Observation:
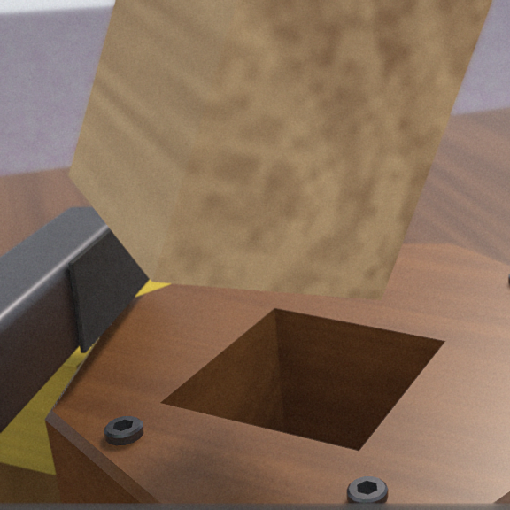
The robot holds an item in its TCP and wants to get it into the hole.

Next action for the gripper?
Swing the item's top 21° to the left and 4° toward the viewer, pivoting on its tip. Twist it 33° anticlockwise, as seen from its top. Move the item 9.3 mm to the right and 9.2 mm away from the viewer. Then guide it straight in.

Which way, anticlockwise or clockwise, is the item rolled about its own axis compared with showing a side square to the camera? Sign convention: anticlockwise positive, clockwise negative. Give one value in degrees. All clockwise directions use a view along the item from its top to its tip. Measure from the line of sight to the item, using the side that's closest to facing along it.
30
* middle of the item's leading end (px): (224, 237)
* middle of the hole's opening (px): (311, 370)
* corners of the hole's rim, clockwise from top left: (159, 402), (274, 307), (445, 340), (359, 451)
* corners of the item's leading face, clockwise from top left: (68, 175), (274, 206), (381, 300), (152, 282)
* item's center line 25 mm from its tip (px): (290, 28)
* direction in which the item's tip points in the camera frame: [-0.35, 0.90, 0.25]
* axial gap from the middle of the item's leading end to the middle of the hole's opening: 24.2 mm
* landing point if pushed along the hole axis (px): (242, 415)
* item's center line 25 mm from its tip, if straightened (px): (201, 16)
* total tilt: 22°
